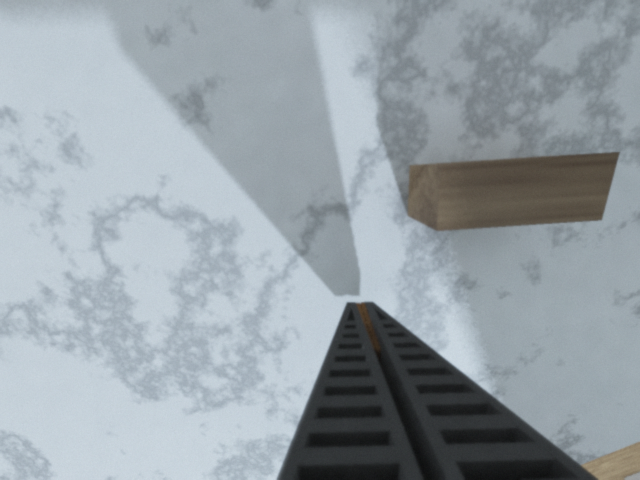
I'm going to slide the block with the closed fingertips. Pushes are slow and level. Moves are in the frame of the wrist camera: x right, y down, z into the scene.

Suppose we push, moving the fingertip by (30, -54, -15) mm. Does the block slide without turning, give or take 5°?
No.
